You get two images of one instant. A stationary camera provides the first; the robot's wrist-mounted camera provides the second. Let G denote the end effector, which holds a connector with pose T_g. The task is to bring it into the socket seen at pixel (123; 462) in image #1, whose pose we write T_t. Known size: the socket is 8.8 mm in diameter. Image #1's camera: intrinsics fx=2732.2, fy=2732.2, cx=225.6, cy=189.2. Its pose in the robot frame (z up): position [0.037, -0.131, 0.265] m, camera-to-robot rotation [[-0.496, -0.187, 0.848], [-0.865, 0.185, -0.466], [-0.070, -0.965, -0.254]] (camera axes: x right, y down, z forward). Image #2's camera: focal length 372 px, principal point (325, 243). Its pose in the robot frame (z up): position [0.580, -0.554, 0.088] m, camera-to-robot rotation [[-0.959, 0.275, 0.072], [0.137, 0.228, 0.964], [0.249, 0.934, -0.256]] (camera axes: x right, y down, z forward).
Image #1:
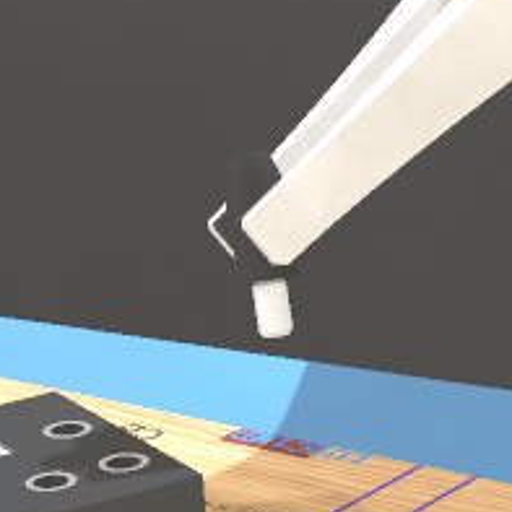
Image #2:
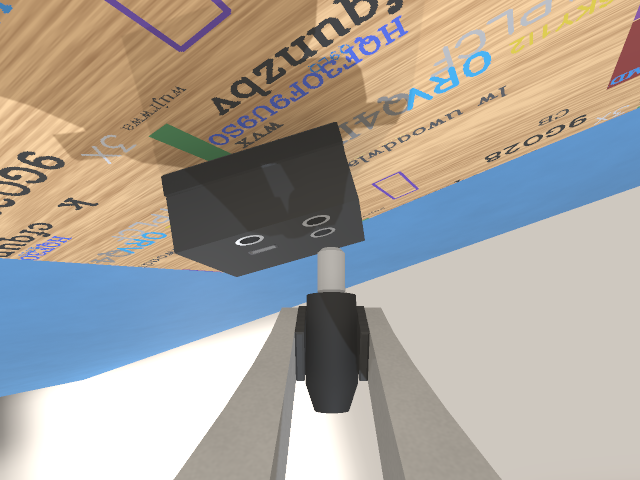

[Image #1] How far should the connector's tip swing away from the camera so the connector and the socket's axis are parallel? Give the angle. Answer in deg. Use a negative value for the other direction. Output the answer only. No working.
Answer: 14
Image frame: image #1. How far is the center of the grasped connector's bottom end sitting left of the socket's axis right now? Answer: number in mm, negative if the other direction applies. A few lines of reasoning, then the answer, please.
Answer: Tip at (277, 336), socket at (123, 462)
Gap along the axis ≈ 24.1 mm
Pushed straight in, it lands at (283, 429)
Its miss has a component of 161.9 px right
Scale that way ≈ 4.12 px/mm
Offset = 161.9 / 4.12 = 39.3 mm
Answer: -39.3
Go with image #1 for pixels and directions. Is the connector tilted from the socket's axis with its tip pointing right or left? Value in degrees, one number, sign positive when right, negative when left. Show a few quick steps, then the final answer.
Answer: Tip at (277, 336)
30 mm back along its center line: (257, 214)
If it were straight, that would be at (268, 217)
The difference has a component of 10.0 px left
At about 4.13 px/mm, that's 10.0 / 4.13 = 2.4 mm
Its tail end leans asin(2.4 / 30) = 5° that way, so its tip points right
Answer: 5
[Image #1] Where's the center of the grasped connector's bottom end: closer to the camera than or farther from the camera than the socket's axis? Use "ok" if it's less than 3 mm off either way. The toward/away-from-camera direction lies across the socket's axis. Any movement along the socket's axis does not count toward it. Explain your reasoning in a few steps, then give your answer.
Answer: Image #1: tip at (277, 336), socket at (123, 462)
Image #2: tip at (331, 249), socket at (316, 220)
Let g be the gap along the axis, d the offset away from image #1's camera, and s the offset to the right in image #1
s ≈ 39.3 mm
In image #1 it looks 27.2 mm out along the axis: 0.94 g + 0.35 d - 0.01 s = 27.2
In image #2 it looks 2.1 mm across the axis (right is positive): -0.92 d + 0.39 s = 2.1
Solving: g = 24.0 mm, d = 14.4 mm
Answer: farther
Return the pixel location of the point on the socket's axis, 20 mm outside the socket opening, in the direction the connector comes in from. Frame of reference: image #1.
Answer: (116, 383)
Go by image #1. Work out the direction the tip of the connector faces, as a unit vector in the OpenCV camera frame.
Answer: [0.16, 0.99, 0.02]
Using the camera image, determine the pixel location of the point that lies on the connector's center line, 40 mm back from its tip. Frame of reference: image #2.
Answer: (331, 390)
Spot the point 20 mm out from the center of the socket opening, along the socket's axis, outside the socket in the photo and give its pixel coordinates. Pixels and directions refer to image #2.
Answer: (328, 265)
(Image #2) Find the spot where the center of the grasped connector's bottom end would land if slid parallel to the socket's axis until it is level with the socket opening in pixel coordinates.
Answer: (312, 178)
